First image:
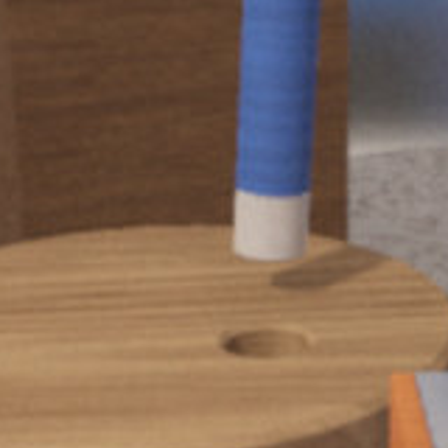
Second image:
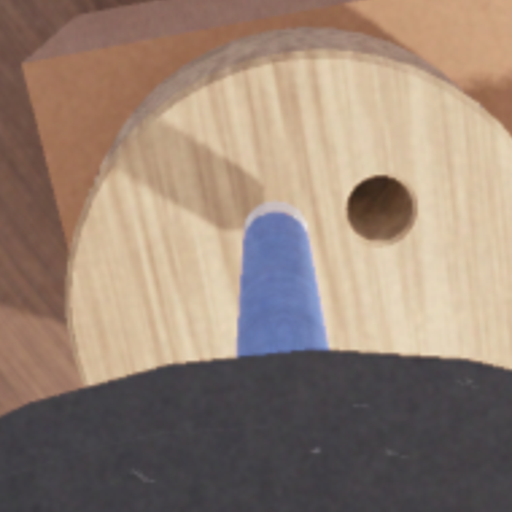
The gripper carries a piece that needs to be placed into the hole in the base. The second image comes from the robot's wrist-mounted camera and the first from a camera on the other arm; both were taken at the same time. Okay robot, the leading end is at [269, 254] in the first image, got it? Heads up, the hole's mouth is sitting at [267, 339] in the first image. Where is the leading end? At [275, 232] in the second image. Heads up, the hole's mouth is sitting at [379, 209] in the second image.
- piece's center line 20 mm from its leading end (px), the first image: [274, 154]
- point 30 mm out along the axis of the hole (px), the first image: [263, 173]
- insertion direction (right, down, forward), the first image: [0.02, 0.97, 0.25]
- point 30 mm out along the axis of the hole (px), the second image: [396, 246]
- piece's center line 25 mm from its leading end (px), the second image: [276, 257]
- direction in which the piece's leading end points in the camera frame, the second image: [-0.01, -0.37, 0.93]
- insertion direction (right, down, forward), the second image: [-0.03, -0.43, 0.90]
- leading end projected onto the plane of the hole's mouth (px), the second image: [274, 223]
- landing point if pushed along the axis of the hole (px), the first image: [270, 293]

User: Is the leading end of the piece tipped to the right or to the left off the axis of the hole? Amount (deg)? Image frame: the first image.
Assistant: 4° left

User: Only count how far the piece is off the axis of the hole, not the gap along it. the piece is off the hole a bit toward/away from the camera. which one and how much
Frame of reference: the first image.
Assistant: away, 24.0 mm

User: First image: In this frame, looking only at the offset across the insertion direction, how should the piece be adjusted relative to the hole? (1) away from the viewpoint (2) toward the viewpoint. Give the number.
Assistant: 2

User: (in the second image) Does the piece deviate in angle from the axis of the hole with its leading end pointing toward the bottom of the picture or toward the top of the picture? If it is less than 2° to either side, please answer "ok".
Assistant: down

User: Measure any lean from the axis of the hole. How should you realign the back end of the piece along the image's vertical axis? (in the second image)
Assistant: Tilt it down
